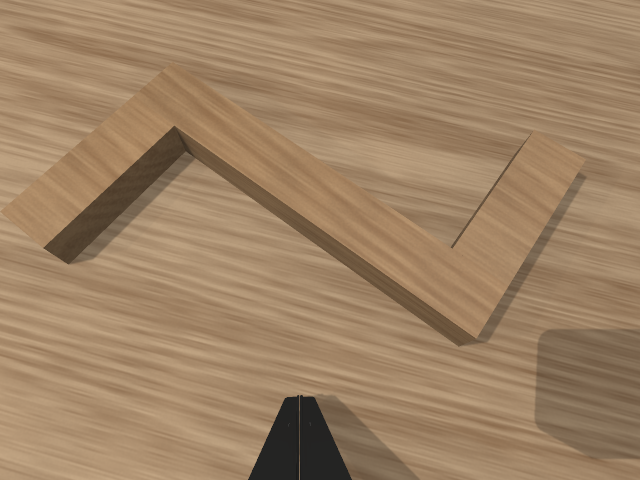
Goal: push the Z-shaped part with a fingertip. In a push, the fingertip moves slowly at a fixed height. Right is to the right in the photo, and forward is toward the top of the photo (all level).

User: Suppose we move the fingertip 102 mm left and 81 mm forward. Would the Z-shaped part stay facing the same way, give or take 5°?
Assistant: No

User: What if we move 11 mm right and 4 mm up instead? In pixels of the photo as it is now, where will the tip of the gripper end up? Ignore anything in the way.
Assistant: [340, 403]
